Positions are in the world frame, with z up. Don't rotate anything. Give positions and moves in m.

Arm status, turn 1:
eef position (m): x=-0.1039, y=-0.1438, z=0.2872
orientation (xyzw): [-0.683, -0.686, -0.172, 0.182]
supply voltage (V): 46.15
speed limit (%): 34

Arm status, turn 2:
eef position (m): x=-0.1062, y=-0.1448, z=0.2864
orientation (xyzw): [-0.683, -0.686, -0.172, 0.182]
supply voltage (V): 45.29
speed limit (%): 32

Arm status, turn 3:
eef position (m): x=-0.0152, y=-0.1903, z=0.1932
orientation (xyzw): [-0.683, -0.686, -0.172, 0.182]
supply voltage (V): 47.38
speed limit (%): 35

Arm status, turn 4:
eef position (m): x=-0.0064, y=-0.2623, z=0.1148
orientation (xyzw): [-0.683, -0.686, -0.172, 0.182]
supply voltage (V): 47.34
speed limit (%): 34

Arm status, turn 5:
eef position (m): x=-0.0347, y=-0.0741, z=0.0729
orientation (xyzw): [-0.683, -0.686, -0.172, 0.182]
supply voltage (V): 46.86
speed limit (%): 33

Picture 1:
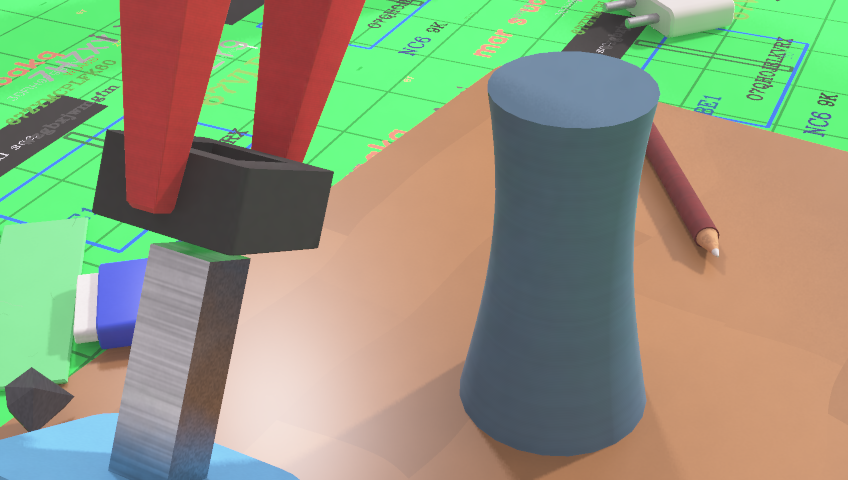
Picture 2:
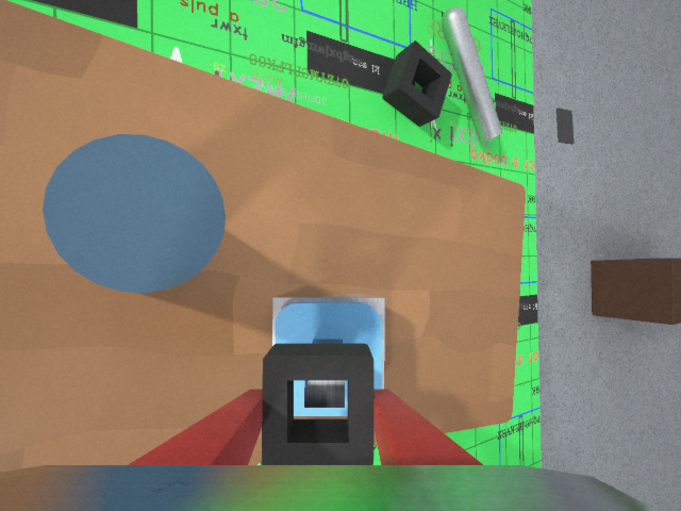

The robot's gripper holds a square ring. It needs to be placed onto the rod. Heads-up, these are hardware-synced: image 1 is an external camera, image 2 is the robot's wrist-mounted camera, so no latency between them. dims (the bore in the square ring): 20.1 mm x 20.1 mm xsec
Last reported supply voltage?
46.86 V

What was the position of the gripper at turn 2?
x=-0.1062, y=-0.1448, z=0.2864
